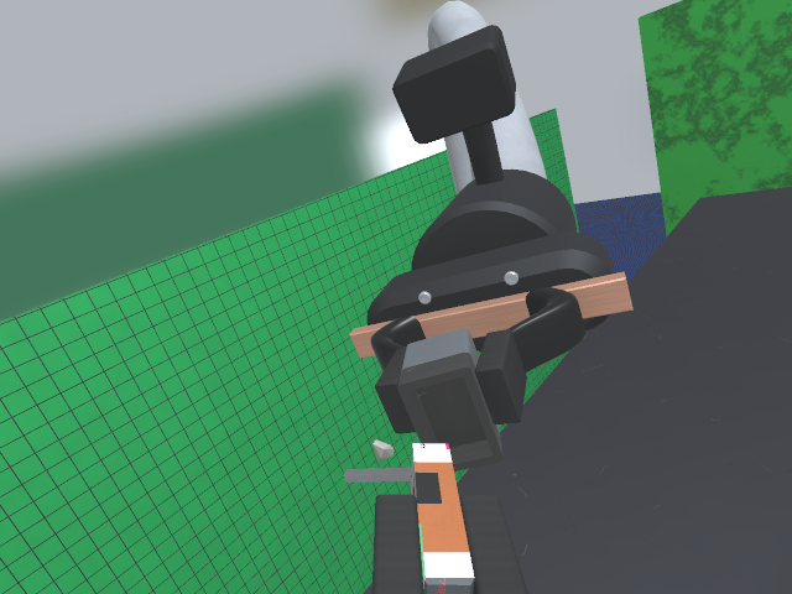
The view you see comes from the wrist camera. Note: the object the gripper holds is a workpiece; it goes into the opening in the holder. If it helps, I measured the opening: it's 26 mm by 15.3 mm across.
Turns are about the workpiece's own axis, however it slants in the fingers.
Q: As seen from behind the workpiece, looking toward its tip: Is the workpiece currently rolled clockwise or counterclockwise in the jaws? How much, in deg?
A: 0 degrees
